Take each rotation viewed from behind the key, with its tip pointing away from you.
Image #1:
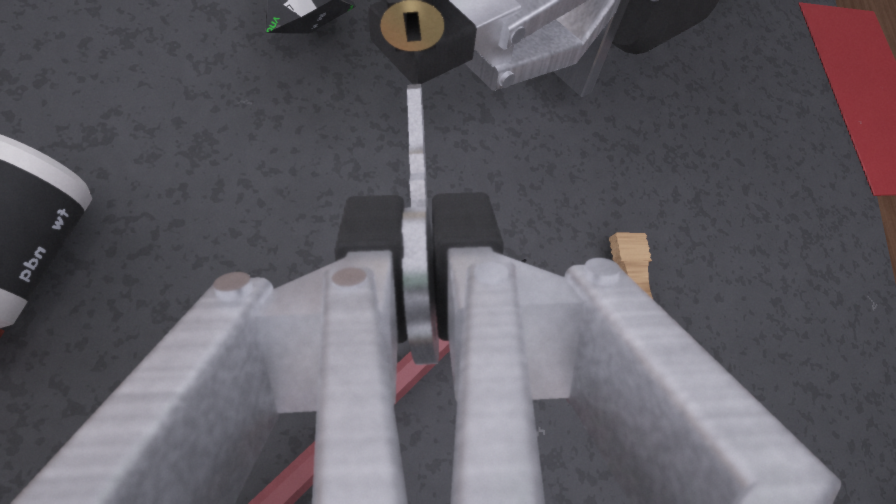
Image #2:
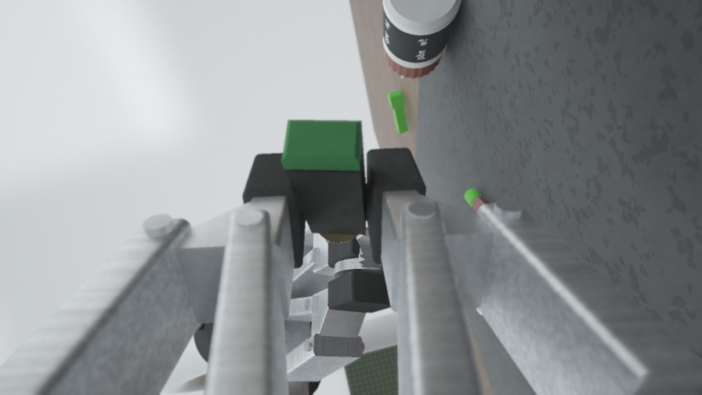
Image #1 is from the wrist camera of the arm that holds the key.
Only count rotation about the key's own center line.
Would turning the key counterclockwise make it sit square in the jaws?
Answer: no

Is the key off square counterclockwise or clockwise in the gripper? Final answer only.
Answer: counterclockwise

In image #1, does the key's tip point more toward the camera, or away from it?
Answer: away
